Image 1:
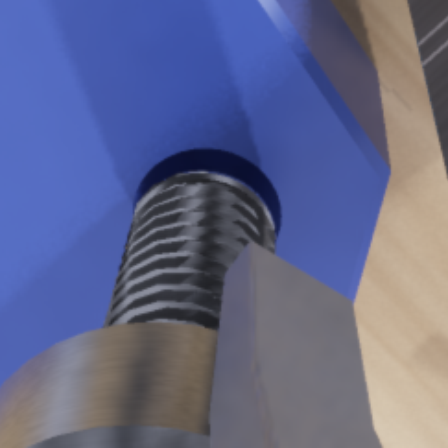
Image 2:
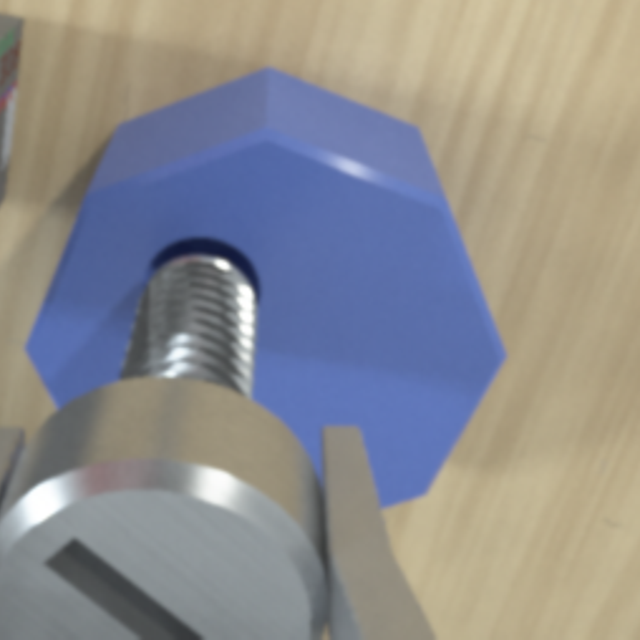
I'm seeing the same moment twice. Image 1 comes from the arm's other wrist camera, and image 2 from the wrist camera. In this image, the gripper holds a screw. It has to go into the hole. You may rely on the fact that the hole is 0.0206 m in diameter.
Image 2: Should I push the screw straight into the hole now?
Yes. It's lined up and straight, so push it straight in.
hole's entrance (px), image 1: (207, 215)
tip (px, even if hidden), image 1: (203, 232)
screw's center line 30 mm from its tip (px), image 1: (179, 388)
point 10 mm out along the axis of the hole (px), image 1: (200, 257)
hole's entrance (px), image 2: (201, 289)
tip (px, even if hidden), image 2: (198, 304)
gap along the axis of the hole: 4.4 mm
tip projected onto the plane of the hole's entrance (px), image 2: (201, 290)
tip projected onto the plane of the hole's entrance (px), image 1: (206, 214)
